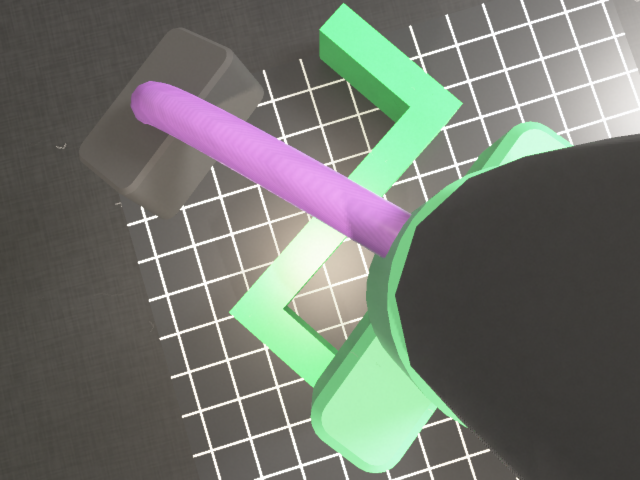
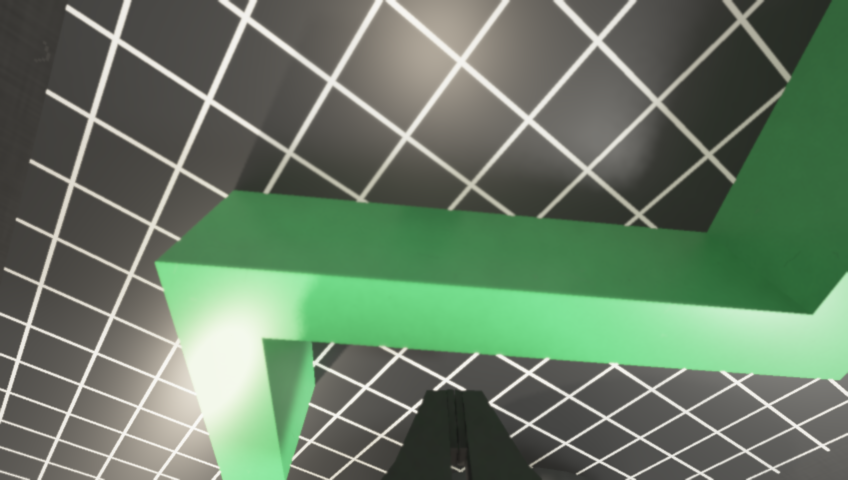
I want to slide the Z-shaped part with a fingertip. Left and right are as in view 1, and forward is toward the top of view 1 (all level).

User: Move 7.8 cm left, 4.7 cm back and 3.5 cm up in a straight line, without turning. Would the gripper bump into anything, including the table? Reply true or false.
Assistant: true
